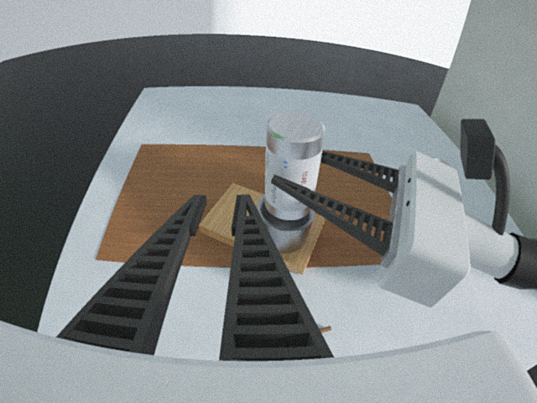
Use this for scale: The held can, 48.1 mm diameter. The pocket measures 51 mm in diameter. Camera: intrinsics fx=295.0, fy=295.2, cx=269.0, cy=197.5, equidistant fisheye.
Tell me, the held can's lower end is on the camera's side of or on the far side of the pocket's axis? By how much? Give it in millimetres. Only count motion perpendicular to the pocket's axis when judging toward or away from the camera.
camera's side, 0.4 mm
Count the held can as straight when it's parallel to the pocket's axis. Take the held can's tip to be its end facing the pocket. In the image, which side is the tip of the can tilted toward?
Right
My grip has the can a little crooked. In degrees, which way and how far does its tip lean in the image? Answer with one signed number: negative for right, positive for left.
-4.0°
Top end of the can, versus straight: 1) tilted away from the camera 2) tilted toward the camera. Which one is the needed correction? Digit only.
1
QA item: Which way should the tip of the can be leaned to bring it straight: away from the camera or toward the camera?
The tip should be leaned 1.6° toward the camera.
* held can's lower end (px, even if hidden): (288, 203)
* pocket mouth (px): (286, 208)
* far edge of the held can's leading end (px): (291, 188)
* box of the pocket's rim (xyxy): [261, 191, 310, 227]
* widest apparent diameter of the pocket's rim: 49 px
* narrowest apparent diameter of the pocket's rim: 35 px
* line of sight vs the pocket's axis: 44.8 degrees
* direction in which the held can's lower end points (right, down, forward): [-0.02, 0.71, 0.70]
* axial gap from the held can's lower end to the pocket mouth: 8.2 mm
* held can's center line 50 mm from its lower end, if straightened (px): (296, 164)
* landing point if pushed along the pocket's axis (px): (287, 209)
